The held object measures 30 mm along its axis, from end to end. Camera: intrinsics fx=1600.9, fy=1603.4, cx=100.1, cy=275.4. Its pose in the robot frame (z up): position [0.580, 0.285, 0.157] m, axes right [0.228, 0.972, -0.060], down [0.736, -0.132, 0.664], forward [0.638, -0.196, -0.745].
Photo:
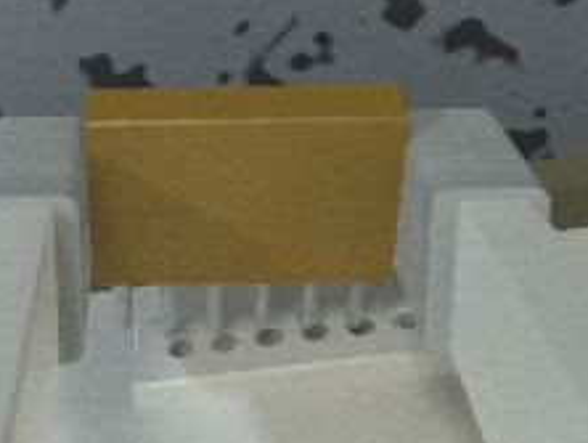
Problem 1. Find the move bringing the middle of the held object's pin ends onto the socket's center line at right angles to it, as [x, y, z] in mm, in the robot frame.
[0.0, 5.5, -1.2]

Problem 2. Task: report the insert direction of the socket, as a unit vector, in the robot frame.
[1.00, 0.00, 0.00]

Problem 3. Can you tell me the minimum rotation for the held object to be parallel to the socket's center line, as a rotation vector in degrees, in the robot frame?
[0, 0, 11]

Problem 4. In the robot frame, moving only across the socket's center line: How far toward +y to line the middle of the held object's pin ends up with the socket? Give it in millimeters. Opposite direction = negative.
5

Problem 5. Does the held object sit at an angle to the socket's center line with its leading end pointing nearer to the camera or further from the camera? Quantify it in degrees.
Further, 1 degree

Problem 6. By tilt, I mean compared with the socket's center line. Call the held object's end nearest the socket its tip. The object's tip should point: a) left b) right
b

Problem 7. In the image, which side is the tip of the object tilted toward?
Left

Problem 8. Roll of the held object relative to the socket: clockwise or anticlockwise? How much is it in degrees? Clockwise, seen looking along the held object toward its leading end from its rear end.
Anticlockwise, 2 degrees
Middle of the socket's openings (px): [292, 332]
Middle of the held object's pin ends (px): [238, 322]
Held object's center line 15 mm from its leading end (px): [241, 217]
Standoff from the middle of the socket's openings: 4 mm
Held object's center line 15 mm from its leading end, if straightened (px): [213, 219]
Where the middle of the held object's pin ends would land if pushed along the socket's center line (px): [244, 346]
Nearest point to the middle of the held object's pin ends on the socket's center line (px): [287, 308]
